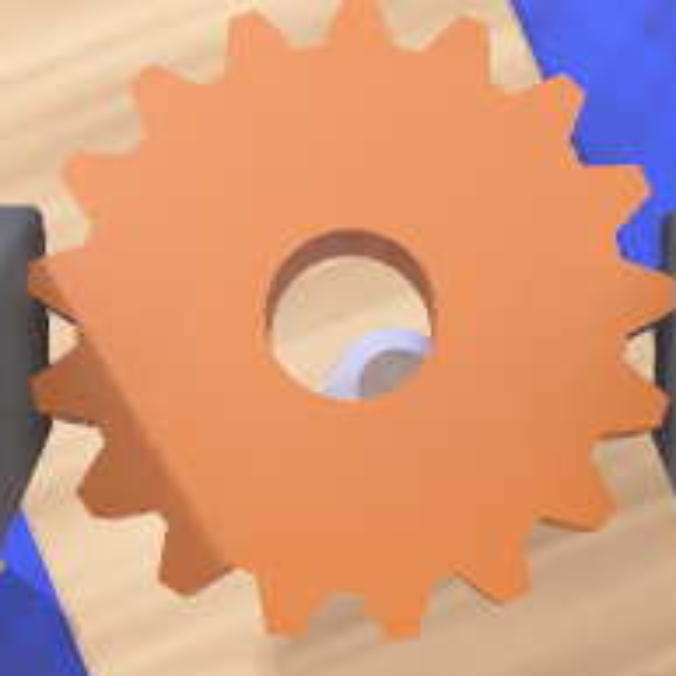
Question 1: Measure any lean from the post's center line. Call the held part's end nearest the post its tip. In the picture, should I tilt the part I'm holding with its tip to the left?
Yes
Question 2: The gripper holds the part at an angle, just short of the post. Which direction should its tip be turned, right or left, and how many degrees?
Left, 5.1 degrees
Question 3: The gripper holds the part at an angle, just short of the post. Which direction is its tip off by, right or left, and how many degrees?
Right, 5.1 degrees
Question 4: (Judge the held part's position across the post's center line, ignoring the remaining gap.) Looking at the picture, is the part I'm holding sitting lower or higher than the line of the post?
higher
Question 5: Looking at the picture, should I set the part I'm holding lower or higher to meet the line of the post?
lower
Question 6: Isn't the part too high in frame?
Yes
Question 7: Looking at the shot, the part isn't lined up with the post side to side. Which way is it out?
Left
